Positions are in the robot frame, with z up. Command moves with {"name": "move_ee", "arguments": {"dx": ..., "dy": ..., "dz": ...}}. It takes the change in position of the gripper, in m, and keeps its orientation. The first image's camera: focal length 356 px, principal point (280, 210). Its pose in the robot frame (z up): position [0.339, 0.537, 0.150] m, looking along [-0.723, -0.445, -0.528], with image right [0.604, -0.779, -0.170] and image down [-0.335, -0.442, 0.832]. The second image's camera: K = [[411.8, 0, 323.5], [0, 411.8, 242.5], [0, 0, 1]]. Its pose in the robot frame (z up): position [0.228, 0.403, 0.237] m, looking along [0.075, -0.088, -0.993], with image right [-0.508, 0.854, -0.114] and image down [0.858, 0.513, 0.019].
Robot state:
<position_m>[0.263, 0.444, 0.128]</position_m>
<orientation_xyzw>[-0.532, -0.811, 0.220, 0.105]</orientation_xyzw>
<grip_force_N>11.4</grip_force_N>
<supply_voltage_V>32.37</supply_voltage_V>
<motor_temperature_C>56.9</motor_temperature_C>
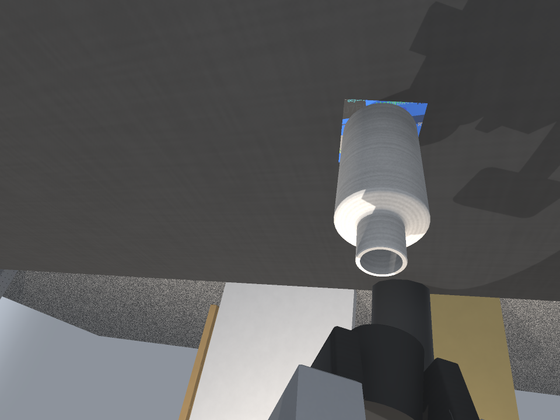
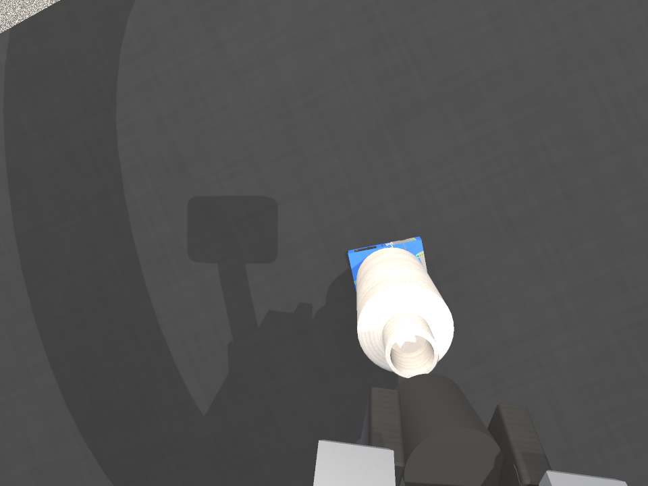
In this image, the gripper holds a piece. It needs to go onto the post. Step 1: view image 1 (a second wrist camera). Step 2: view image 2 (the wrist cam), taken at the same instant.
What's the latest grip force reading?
11.4 N
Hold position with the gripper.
{"name": "move_ee", "arguments": {"dx": 0.000, "dy": 0.000, "dz": 0.000}}
